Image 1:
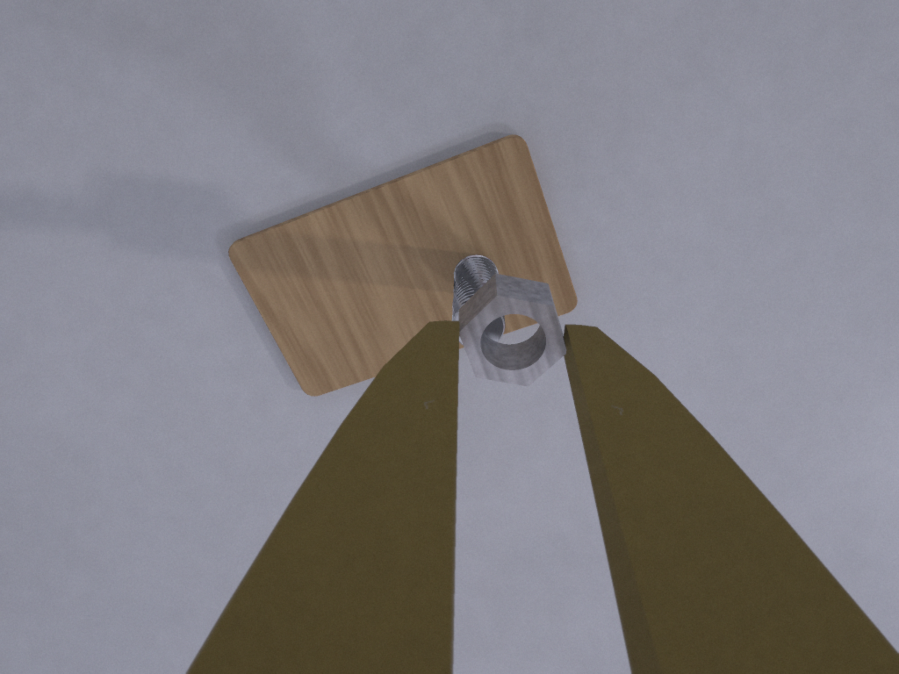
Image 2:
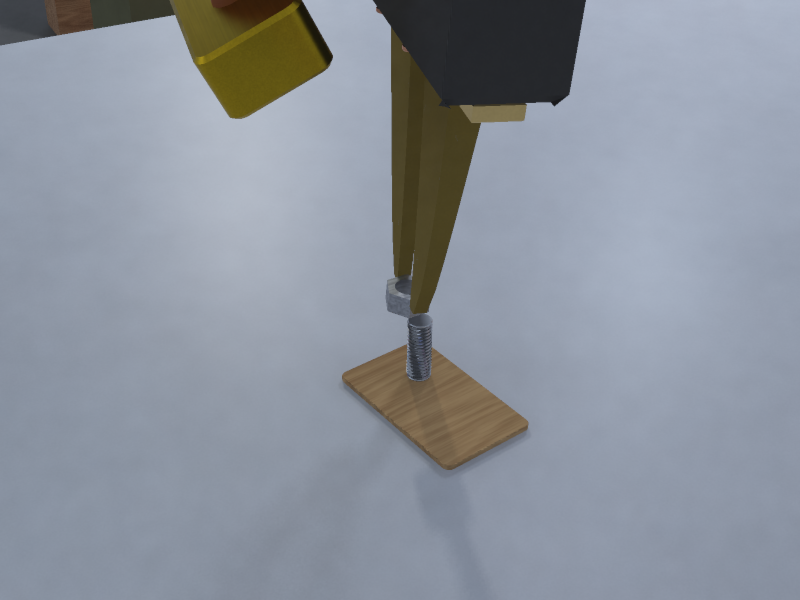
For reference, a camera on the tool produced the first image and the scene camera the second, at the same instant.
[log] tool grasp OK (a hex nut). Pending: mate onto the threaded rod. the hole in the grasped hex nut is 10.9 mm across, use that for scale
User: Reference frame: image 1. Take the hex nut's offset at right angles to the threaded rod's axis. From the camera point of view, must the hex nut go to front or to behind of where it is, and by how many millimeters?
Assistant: To behind, 3.1 mm
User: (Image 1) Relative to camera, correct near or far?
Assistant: Far
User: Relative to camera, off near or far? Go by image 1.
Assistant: Near
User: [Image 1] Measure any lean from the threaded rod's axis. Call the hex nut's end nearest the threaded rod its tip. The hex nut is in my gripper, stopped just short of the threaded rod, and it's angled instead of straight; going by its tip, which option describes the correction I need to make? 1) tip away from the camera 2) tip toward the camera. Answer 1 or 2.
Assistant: 1
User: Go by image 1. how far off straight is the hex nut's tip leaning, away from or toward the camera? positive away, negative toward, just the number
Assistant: -4°
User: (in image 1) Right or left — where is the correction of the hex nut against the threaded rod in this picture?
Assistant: Left
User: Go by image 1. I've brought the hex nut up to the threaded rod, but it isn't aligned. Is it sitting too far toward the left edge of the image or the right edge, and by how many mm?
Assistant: The right edge, 5.8 mm
